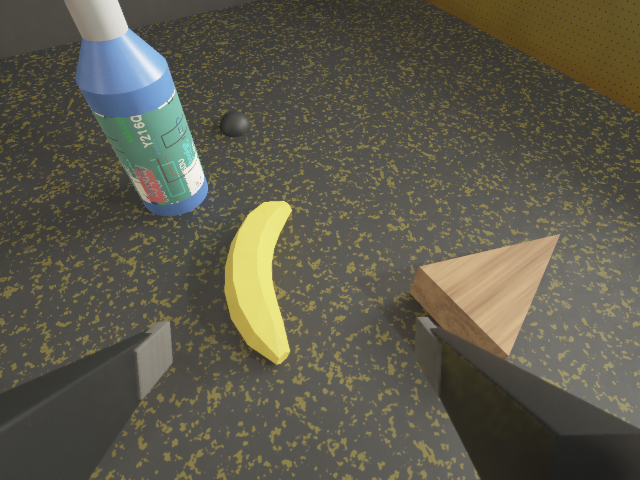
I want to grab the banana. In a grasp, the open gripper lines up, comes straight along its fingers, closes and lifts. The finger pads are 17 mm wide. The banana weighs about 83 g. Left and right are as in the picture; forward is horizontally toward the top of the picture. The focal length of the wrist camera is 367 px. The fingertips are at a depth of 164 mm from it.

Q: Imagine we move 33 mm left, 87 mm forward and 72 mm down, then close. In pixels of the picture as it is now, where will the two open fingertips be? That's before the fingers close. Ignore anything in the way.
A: [186, 266] and [332, 264]

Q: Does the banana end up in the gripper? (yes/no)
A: yes

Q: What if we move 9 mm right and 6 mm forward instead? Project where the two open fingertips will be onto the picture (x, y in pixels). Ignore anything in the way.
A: [193, 329] and [431, 325]

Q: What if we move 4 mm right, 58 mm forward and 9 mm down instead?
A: [209, 248] and [403, 245]

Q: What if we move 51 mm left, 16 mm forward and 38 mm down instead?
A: [109, 340] and [305, 337]

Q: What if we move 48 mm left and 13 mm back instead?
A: [51, 370] and [307, 366]

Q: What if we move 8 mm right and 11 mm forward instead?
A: [195, 318] and [428, 314]

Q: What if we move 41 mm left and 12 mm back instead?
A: [68, 369] and [324, 364]

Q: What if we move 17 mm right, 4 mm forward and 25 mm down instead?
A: [222, 353] and [436, 349]
